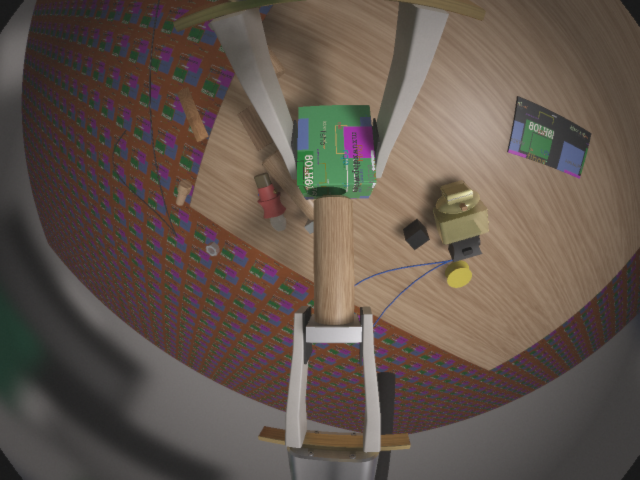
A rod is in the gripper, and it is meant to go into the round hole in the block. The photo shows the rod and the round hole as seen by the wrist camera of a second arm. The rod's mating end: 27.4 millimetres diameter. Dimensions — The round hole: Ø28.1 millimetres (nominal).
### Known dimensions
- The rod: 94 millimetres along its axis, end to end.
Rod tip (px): (332, 199)
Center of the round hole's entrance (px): (326, 192)
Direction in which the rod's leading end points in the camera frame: [-0.01, -1.00, 0.07]
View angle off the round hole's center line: 75 degrees
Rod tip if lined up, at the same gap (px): (326, 199)
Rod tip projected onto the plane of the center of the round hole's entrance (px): (332, 191)
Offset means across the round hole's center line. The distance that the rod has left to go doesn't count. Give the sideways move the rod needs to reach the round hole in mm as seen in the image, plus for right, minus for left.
-4 mm
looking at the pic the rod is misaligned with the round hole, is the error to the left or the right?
to the right
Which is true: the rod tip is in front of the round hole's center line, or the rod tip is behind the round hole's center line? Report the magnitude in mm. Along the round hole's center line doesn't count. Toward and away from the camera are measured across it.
Hard to tell from this view: somewhere between 5 mm in front and 7 mm behind. A closer look or another angle would help.
